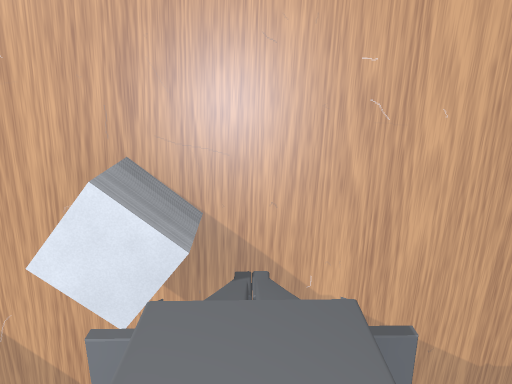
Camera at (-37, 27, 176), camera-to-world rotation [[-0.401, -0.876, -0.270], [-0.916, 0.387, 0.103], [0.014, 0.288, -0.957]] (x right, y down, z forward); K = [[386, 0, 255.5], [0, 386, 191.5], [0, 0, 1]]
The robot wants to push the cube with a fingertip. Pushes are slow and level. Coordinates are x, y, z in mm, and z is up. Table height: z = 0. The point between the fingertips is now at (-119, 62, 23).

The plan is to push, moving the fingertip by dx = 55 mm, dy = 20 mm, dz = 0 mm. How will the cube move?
It slides, and turns counterclockwise by about 60° (seen from above).
